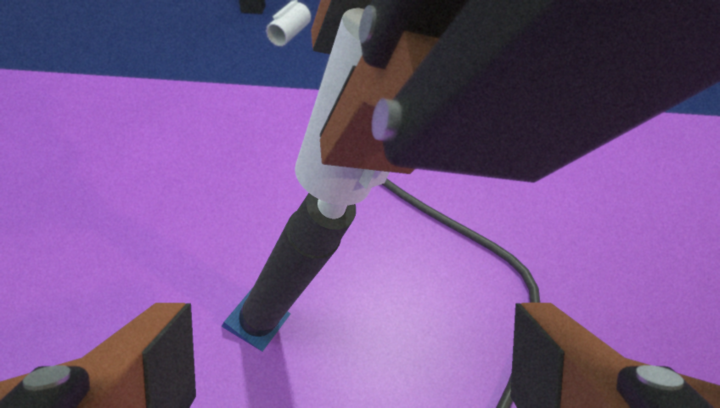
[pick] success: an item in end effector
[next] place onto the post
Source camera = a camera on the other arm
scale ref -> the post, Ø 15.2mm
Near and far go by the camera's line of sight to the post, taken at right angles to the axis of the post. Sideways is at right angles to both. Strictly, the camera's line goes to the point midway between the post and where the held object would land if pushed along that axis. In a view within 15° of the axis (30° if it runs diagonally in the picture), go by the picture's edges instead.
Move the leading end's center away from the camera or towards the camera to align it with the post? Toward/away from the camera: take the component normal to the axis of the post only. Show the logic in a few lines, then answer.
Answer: Leading end at [333, 177], post at [344, 185]
Gap along the axis ≈ 4.1 mm
Pushed straight on, it lands at [327, 186]
Its miss has a component of 9.4 px towards the camera
Scale that way ≈ 3.36 px/mm
Offset = 9.4 / 3.36 = 2.8 mm
Answer: Away
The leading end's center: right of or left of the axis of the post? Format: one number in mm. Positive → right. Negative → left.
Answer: -3.4
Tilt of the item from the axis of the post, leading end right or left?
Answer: Right
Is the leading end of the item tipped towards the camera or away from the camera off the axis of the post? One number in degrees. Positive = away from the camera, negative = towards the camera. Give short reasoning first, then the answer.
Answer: Leading end at [333, 177]
10 mm back along its center line: [346, 144]
If it were straight, that would be at [347, 153]
The difference has a component of 7.7 px away from the camera
At about 3.52 px/mm, that's 7.7 / 3.52 = 2.2 mm
Its tail end leans asin(2.2 / 10) = 13° that way, so its leading end points towards the camera
Answer: -13
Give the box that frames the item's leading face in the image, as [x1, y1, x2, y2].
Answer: [294, 150, 370, 206]
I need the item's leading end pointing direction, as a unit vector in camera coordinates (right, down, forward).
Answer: [-0.31, 0.69, 0.66]
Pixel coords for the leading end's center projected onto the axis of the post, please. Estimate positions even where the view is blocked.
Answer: [350, 176]
